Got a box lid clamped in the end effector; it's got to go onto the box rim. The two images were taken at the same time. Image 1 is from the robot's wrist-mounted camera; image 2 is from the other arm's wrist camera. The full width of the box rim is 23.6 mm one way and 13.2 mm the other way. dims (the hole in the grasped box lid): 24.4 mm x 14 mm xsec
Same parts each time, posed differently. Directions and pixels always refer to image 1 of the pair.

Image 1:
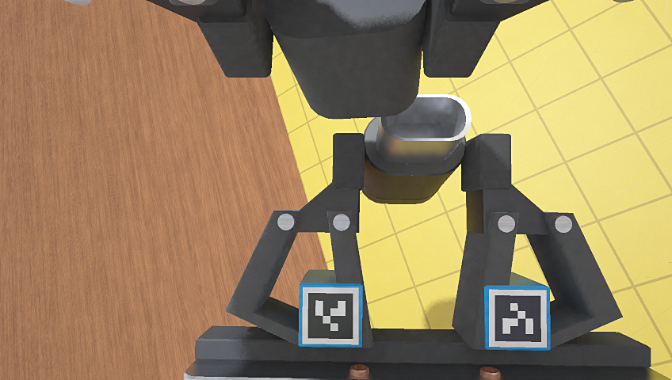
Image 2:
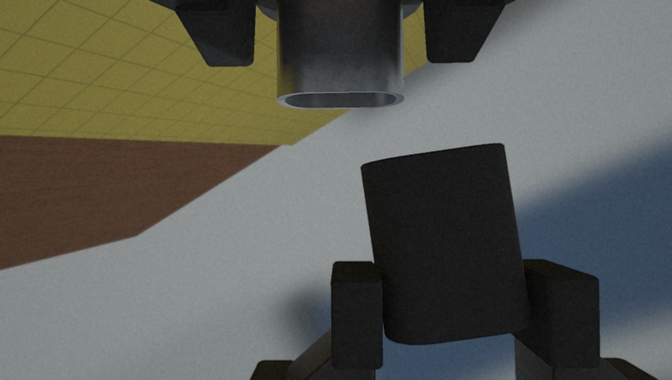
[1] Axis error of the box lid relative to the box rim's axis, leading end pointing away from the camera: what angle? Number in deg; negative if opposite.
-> 2
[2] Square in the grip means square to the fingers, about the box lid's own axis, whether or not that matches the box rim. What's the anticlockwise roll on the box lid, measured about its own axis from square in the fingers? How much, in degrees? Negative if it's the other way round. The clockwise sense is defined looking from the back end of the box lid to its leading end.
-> 0
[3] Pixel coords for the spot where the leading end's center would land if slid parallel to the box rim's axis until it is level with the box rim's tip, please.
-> (359, 104)

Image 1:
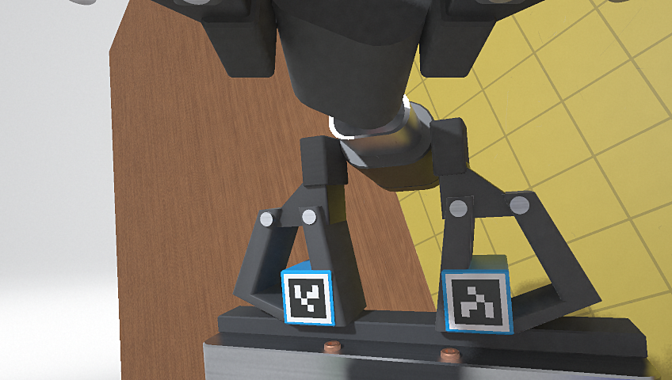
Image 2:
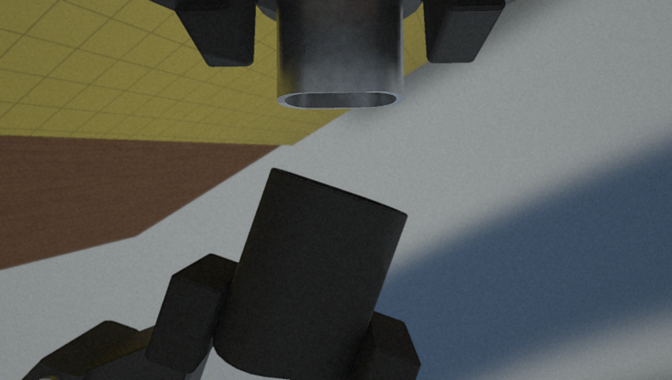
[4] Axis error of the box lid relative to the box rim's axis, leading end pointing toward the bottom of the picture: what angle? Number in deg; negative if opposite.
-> 3
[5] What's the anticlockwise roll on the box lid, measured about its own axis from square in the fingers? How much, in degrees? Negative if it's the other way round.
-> -25
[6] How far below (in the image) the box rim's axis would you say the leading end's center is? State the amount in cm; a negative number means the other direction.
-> -0.04
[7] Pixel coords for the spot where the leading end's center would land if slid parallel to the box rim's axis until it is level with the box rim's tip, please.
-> (367, 113)

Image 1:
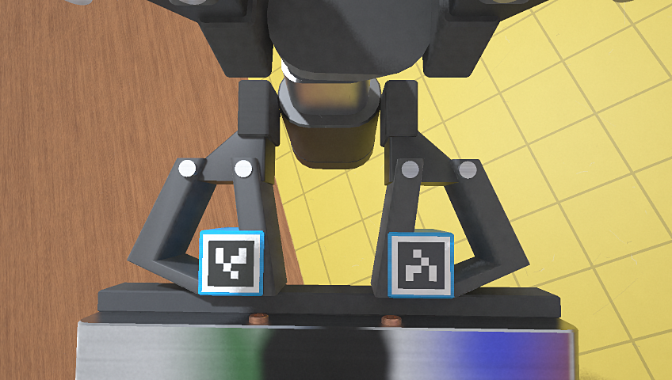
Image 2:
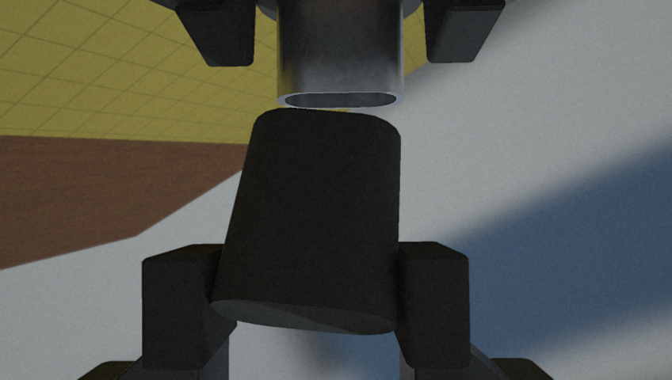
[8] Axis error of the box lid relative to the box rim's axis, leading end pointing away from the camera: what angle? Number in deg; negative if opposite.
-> 28
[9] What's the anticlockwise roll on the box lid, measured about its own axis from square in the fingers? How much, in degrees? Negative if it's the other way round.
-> -1
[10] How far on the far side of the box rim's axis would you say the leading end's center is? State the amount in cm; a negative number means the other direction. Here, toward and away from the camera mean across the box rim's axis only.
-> -0.02
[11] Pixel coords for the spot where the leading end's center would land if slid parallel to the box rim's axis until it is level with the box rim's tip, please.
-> (336, 60)
